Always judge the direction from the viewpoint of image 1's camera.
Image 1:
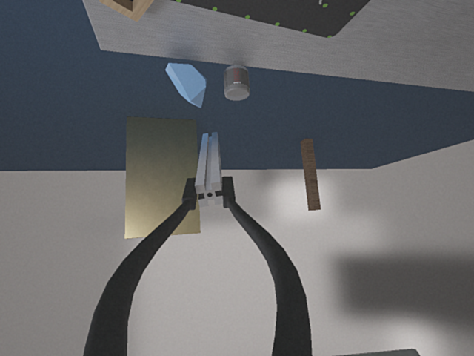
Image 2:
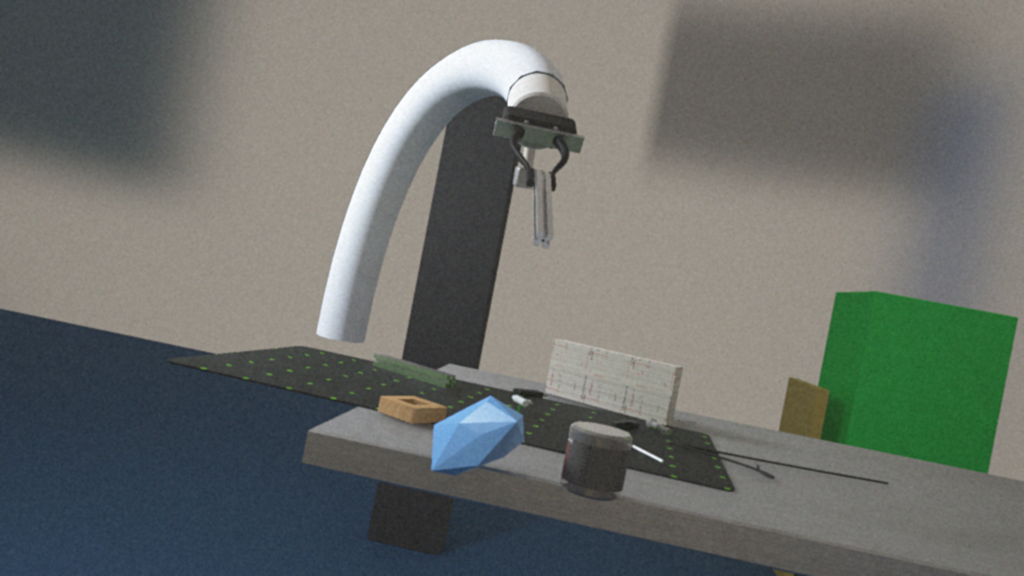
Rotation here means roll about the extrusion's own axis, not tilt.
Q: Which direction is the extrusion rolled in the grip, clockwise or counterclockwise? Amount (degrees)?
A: counterclockwise, 7°
